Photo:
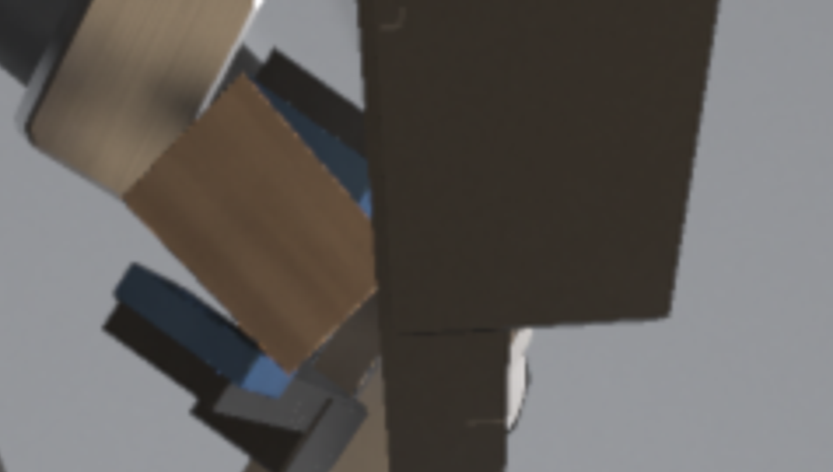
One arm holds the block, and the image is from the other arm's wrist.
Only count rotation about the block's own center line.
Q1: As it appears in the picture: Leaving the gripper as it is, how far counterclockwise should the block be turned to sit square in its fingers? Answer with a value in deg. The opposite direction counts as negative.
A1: 12
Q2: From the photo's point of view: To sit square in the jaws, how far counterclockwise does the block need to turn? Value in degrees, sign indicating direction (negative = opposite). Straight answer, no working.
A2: 12
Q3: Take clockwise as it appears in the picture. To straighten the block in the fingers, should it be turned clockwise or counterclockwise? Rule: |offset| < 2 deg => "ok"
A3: Counterclockwise
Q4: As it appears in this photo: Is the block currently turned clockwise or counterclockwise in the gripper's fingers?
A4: Clockwise
